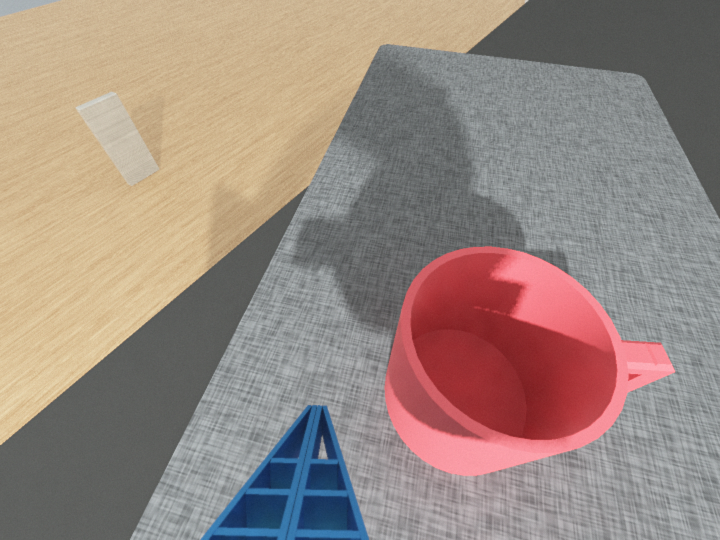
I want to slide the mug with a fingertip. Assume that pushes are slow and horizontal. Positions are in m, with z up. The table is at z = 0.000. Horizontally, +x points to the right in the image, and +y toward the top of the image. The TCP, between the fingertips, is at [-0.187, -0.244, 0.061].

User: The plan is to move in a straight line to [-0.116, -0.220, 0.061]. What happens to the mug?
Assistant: It slides along with almost no turn.

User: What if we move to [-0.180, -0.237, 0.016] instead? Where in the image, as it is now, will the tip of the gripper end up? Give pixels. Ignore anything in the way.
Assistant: [340, 424]

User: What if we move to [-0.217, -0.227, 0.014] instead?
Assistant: [268, 402]

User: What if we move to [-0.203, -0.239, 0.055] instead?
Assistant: [277, 407]

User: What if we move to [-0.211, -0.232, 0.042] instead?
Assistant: [267, 399]
